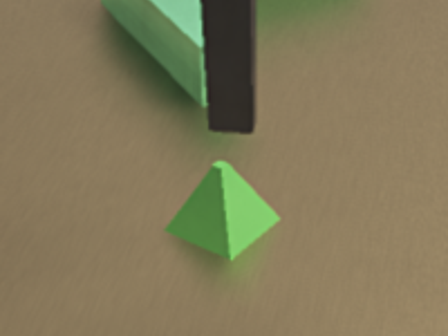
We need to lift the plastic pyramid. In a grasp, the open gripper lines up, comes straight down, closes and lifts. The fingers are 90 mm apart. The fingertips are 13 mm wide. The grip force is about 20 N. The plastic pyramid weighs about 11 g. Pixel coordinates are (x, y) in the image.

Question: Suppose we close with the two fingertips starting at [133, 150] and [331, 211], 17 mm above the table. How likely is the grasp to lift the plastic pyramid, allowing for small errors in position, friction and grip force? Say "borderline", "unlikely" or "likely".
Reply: borderline
